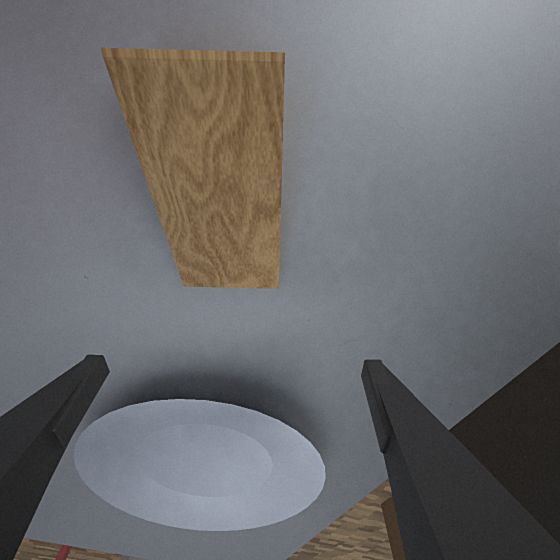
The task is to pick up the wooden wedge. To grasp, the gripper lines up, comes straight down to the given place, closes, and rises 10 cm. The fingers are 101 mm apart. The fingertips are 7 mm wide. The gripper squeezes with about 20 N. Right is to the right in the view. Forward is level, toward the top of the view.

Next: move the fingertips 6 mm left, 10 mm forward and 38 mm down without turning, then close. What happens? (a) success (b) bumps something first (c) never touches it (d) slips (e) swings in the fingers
c
